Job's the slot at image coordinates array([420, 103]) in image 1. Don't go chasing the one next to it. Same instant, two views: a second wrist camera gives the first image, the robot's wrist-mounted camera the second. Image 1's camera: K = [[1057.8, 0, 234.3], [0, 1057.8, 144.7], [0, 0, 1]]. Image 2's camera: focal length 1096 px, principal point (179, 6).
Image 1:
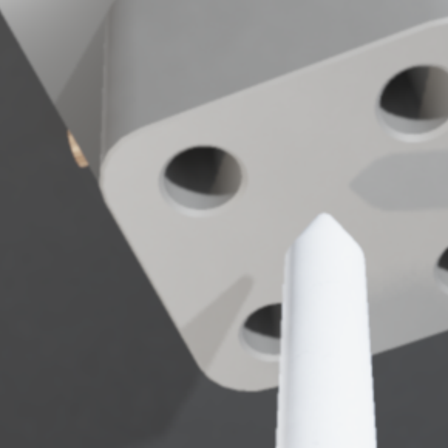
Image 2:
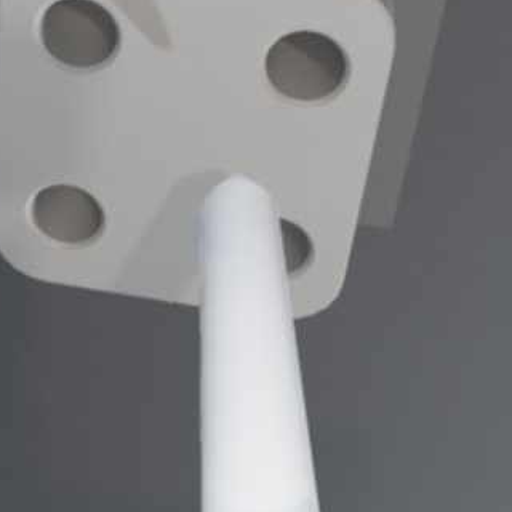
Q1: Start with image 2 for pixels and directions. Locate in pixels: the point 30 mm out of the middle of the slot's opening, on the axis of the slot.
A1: (263, 385)
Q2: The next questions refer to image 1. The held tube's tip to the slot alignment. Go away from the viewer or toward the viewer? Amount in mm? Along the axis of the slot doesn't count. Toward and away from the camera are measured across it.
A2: Toward, 8.3 mm
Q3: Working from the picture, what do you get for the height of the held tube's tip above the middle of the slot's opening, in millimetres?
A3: 9.3 mm
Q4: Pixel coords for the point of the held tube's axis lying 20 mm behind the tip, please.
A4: (324, 308)
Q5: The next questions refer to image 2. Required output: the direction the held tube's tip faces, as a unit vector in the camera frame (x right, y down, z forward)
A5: [0.01, -0.34, 0.94]
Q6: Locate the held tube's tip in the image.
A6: (236, 180)
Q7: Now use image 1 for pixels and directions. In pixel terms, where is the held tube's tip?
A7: (323, 221)
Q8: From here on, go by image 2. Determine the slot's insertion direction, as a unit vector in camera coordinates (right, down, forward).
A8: [0.12, -0.45, 0.89]
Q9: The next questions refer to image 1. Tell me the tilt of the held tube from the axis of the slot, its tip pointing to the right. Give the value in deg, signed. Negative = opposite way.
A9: 7
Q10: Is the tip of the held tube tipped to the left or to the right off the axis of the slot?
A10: Right
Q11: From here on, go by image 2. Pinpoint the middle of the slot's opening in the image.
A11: (272, 250)
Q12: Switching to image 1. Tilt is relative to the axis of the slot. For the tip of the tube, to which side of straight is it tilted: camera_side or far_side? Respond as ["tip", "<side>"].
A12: ["tip", "far_side"]
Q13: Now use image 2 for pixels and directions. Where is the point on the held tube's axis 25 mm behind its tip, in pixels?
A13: (243, 275)
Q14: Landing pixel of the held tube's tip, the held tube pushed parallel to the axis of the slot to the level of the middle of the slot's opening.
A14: (240, 146)
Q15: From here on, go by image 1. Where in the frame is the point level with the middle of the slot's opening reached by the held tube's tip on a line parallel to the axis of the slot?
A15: (314, 185)
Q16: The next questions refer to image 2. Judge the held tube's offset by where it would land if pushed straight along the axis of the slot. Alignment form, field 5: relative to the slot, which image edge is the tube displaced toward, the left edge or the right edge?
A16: Left edge
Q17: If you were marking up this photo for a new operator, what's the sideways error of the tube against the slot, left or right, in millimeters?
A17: Left, 6.8 mm
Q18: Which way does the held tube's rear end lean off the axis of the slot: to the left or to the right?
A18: Right
